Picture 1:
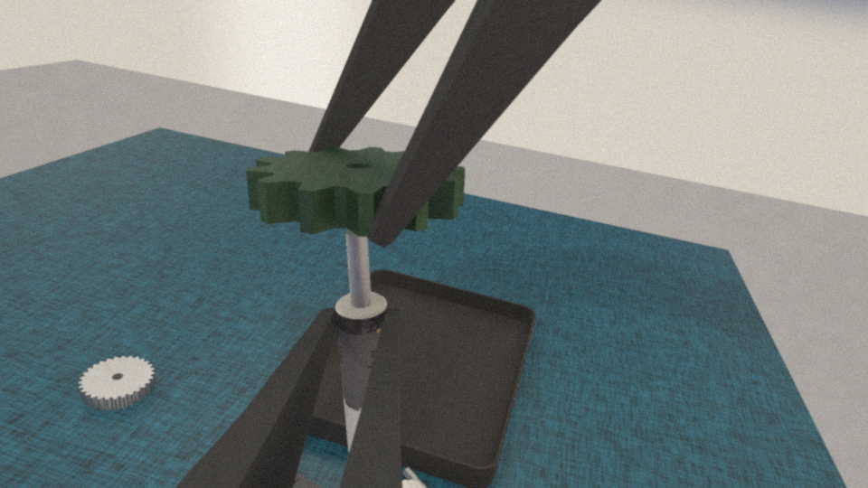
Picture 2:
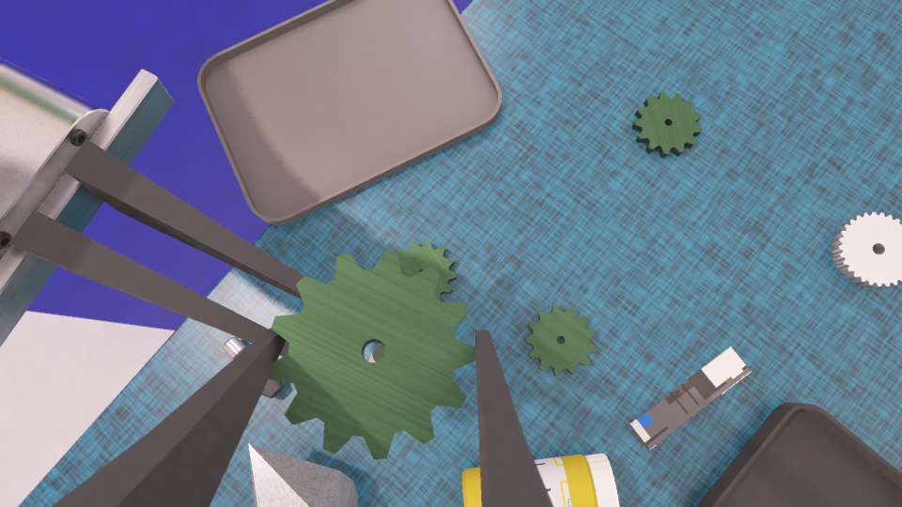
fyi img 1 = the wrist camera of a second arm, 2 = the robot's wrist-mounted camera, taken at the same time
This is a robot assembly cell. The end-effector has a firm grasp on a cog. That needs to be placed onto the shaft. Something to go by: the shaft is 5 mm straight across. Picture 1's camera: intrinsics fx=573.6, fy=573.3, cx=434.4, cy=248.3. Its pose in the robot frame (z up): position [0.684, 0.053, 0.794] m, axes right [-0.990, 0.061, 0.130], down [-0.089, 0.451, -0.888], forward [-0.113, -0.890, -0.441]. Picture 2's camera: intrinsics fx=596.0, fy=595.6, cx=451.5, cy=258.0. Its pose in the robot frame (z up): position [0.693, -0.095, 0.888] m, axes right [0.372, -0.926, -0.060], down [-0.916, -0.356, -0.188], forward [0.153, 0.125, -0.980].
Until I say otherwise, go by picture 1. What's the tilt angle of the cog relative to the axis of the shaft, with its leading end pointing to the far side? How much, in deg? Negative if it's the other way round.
-5.9

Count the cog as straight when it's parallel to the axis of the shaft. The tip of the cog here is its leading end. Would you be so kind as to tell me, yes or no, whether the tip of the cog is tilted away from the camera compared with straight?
No

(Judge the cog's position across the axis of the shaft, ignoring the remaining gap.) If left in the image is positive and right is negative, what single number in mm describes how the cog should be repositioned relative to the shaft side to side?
+1.0 mm

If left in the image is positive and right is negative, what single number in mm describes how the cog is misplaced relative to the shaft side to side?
-1.0 mm
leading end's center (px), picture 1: [358, 202]
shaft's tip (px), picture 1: [356, 231]
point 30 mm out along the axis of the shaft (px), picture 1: [347, 101]
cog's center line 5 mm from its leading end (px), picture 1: [358, 180]
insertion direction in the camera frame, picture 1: [0.00, 0.90, 0.45]
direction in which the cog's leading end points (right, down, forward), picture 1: [-0.03, 0.94, 0.35]
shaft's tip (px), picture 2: [382, 354]
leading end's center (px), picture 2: [375, 353]
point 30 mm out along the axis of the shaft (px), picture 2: [365, 332]
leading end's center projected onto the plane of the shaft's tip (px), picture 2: [378, 357]
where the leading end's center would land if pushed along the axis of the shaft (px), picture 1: [360, 232]
